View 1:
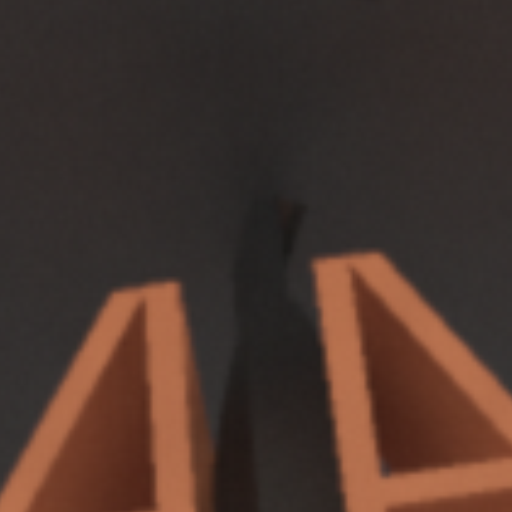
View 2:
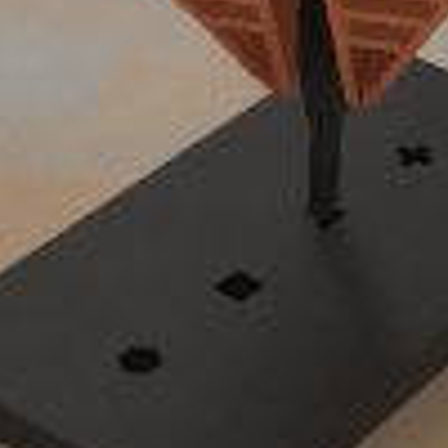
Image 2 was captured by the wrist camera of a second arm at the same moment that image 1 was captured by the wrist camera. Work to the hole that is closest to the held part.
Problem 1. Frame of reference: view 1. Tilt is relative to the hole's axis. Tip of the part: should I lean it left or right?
Right.
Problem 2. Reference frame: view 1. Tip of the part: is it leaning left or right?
Left.
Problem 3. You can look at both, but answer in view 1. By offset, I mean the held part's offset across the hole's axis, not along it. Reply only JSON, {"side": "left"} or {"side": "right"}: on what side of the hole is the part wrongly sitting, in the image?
{"side": "left"}
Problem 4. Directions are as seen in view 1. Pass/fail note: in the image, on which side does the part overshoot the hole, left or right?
Left
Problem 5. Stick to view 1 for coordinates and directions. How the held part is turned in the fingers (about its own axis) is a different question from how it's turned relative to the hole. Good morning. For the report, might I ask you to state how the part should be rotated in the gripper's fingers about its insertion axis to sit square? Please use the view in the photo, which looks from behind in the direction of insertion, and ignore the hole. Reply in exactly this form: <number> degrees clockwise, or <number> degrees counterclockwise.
23 degrees counterclockwise
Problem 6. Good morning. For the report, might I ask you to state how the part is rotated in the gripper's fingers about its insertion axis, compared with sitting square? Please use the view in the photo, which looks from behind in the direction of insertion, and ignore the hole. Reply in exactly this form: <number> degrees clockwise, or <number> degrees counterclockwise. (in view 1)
23 degrees clockwise
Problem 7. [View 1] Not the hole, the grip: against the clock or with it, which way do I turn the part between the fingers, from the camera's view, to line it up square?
against
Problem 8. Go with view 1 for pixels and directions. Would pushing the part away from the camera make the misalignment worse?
No
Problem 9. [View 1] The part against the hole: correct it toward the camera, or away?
away
